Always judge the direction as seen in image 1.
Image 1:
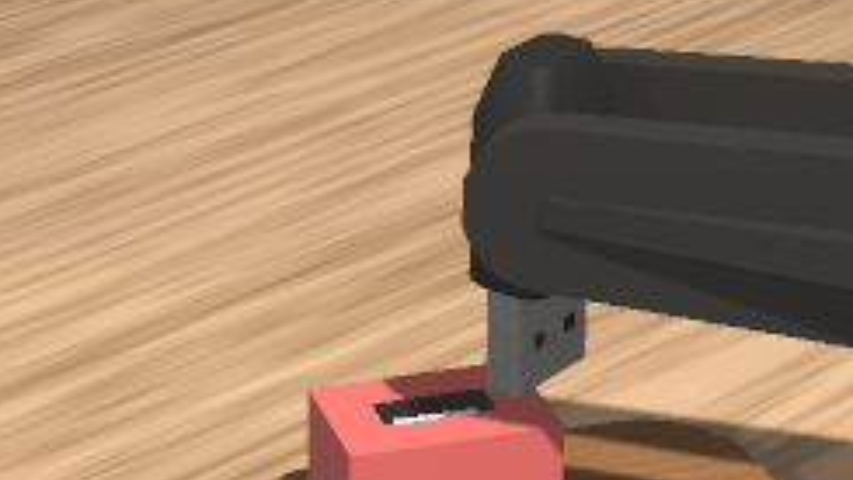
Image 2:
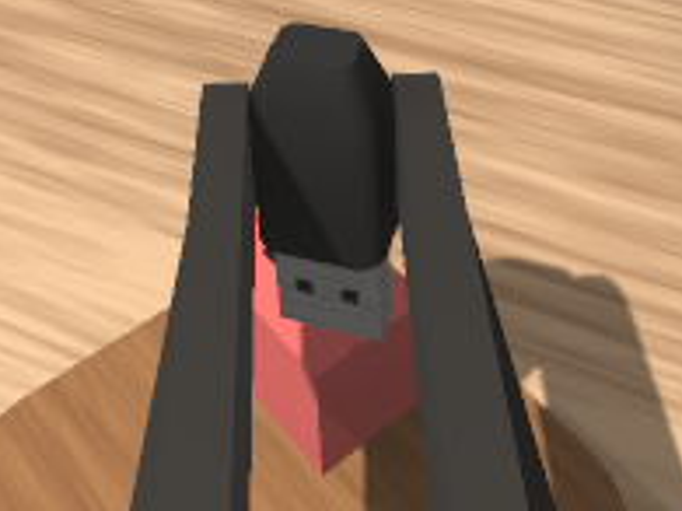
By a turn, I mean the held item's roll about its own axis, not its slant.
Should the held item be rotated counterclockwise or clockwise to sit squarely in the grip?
Counterclockwise
